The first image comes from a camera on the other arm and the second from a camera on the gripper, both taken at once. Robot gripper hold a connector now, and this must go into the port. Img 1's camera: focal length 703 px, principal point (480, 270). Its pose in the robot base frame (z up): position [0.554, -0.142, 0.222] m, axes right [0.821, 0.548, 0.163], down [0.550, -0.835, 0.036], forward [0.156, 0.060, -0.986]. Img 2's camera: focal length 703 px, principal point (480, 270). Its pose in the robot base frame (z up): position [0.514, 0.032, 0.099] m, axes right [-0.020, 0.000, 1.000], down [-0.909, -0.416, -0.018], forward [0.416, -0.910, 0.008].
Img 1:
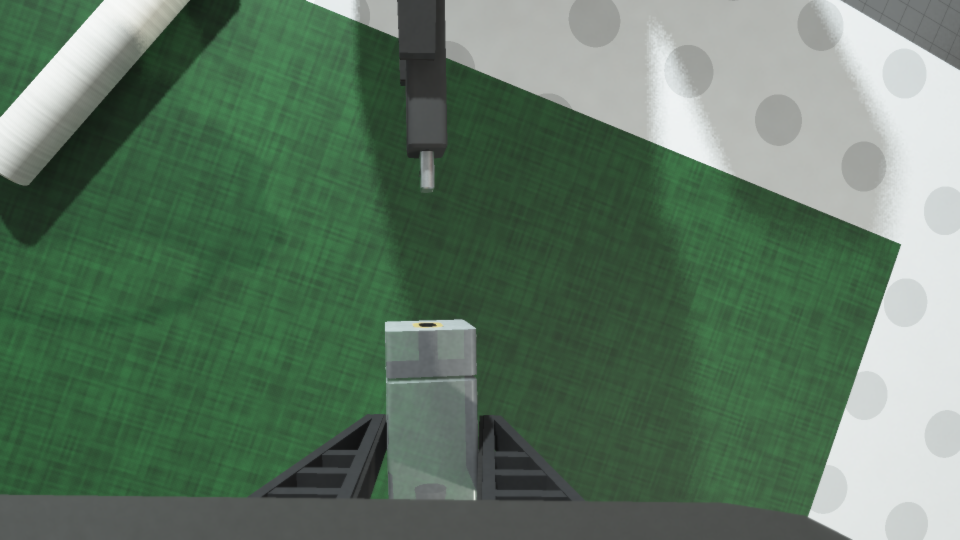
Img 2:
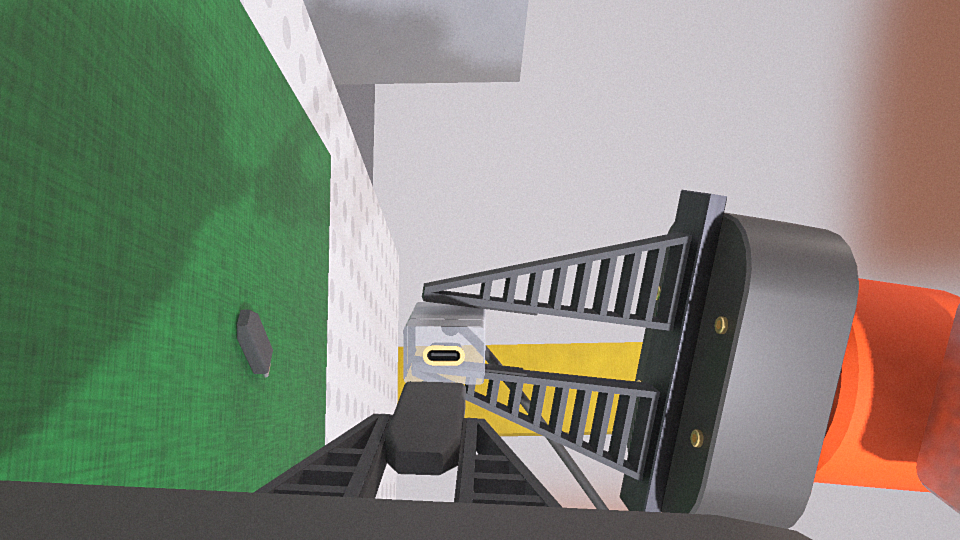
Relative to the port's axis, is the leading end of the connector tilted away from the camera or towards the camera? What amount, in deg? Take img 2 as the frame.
0 degrees
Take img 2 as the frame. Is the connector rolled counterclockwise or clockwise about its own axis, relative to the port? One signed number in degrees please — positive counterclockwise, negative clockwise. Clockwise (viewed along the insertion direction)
-1
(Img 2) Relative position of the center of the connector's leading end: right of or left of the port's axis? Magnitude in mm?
0 mm
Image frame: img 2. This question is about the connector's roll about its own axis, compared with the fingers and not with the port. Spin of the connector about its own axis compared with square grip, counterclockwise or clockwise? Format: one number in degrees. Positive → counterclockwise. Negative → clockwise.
1
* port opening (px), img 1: (427, 325)
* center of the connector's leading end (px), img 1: (427, 190)
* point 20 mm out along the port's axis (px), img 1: (425, 218)
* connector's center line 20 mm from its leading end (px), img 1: (425, 83)
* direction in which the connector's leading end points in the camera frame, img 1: [0.02, 1.00, 0.01]
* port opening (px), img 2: (443, 355)
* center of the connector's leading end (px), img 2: (437, 385)
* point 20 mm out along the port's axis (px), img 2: (438, 380)
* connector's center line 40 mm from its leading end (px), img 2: (419, 462)
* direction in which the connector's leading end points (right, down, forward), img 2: [0.02, -0.17, 0.98]
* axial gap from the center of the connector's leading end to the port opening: 25 mm
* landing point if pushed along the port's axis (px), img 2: (444, 354)
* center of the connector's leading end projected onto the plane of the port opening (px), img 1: (429, 325)
